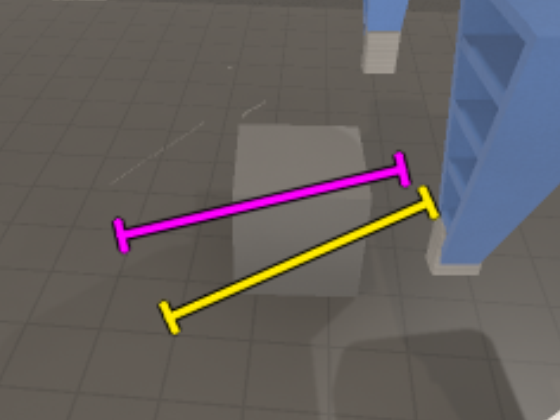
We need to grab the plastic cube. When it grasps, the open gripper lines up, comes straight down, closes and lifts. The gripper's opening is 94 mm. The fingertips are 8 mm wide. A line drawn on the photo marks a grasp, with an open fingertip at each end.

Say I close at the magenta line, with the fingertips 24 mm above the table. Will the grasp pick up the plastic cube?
Yes.
